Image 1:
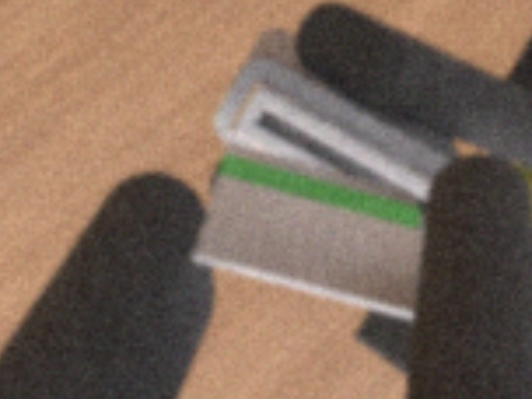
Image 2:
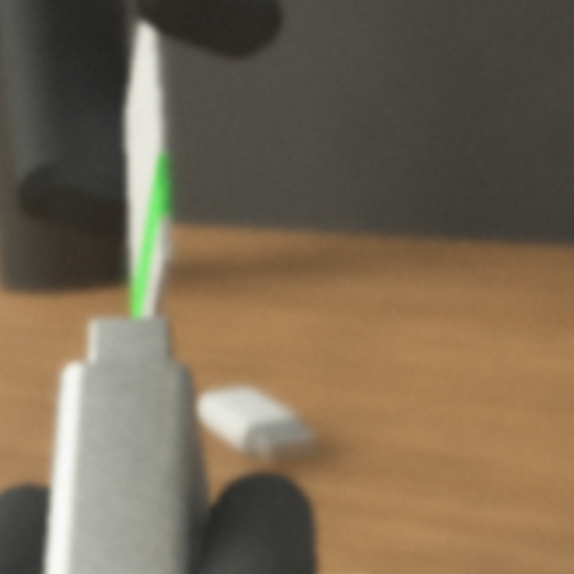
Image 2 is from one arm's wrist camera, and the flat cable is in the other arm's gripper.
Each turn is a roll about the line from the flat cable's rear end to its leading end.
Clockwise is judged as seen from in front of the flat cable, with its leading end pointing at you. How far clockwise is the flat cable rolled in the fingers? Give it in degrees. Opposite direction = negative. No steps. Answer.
-21
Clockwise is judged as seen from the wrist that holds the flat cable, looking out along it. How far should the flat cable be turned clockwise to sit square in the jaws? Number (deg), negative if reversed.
-21
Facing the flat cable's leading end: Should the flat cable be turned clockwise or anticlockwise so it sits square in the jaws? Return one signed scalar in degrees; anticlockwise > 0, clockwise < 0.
-21
